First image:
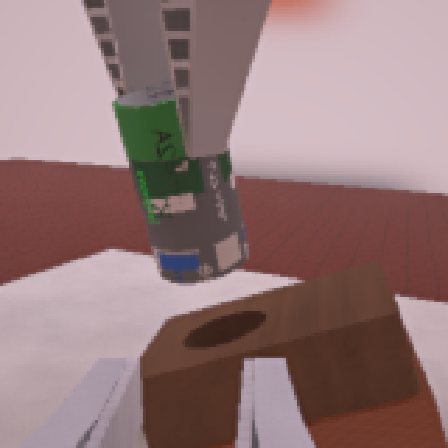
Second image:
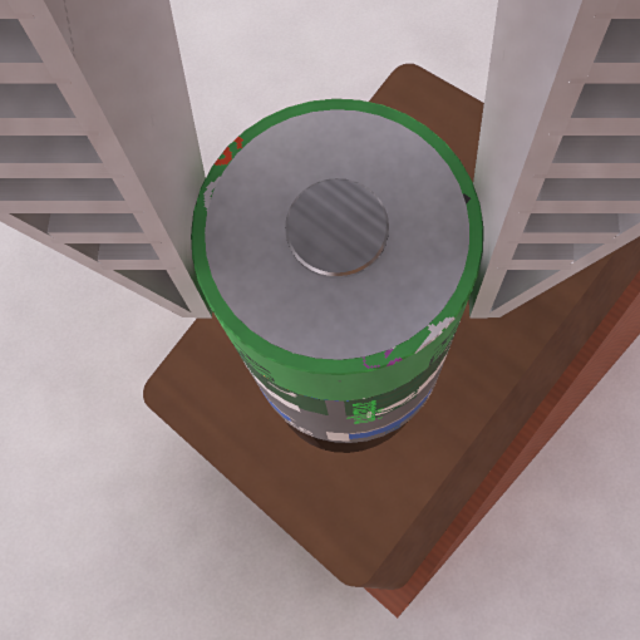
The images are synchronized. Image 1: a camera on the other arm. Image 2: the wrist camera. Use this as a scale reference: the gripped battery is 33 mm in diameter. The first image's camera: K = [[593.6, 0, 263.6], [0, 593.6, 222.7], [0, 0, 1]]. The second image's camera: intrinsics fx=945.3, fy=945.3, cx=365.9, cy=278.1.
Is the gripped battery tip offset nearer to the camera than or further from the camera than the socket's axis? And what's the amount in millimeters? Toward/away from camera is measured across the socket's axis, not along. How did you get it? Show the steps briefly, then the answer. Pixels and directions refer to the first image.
The first image: leading end at (204, 260), socket at (224, 328)
The second image: leading end at (347, 347), socket at (348, 371)
Let g be the gap along the axis, d the offset away from the first image's camera, and s the offset to the right in the first image
s ≈ 0.8 mm
In the first image it looks 25.1 mm out along the axis: 0.95 g + 0.3 d = 25.1
In the second image it looks 2.6 mm out along the axis: 0.37 g + 0.9 d + 0.23 s = 2.6
Solving: g = 29.4 mm, d = -9.4 mm
Answer: 9.4 mm nearer
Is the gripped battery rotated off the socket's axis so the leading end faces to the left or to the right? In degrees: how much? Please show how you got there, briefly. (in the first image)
Leading end at (204, 260)
50 mm back along its center line: (171, 125)
If it were straight, that would be at (159, 124)
The difference has a component of 11.4 px to the right
At about 3.02 px/mm, that's 11.4 / 3.02 = 3.8 mm
Its rear end leans asin(3.8 / 50) = 4° that way, so its leading end points to the left
Answer: 4° left
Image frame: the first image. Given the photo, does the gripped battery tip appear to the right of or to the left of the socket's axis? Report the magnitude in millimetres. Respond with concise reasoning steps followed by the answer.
Leading end at (204, 260), socket at (224, 328)
Gap along the axis ≈ 29.3 mm
Pushed straight in, it lands at (228, 335)
Its miss has a component of 2.1 px to the right
Scale that way ≈ 2.71 px/mm
Offset = 2.1 / 2.71 = 0.8 mm
Answer: 0.8 mm right
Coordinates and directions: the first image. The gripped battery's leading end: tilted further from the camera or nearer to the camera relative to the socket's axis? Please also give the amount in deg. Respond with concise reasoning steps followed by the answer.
If it were straight, the gripped battery would be seen about 79° from end-on
It's seen about 64° from end-on
Its rear end leans 79 - 64 = 15° nearer to the camera, so its leading end points further from the camera
Answer: 15° further
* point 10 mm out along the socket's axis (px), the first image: (216, 304)
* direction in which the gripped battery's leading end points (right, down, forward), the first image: [0.17, 0.90, 0.41]
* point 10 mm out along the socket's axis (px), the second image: (333, 359)
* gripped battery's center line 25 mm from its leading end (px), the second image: (344, 311)
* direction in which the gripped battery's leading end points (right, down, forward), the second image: [0.00, 0.29, 0.96]
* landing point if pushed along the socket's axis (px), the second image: (390, 384)
